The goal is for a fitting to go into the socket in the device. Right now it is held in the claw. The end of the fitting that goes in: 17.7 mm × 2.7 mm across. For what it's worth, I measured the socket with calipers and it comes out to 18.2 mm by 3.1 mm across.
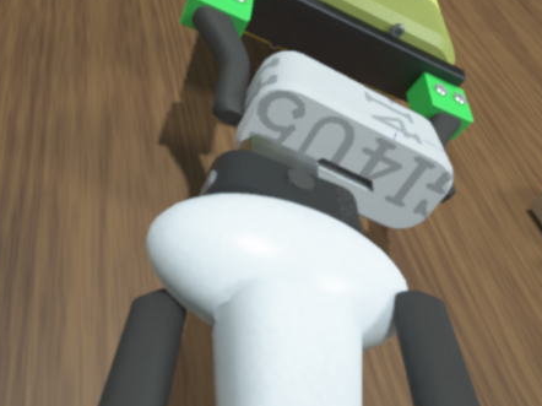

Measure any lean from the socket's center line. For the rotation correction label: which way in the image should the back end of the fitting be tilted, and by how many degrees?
Left, 3°
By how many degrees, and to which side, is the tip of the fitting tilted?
3° to the left
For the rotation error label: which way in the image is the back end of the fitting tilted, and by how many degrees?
Right, 3°
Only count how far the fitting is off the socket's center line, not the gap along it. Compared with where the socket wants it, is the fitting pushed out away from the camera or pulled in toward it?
Pulled in
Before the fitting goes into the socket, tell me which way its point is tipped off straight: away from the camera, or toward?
Toward
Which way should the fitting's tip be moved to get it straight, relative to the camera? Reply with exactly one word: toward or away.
away
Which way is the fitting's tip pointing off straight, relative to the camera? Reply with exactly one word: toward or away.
toward
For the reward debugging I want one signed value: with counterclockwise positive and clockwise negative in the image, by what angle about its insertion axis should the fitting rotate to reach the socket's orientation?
-2°
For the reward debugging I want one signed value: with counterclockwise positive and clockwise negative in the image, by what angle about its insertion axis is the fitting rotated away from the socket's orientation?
2°
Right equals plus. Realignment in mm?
13.7 mm
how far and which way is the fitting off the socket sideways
13.7 mm left
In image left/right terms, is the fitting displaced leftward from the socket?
Yes
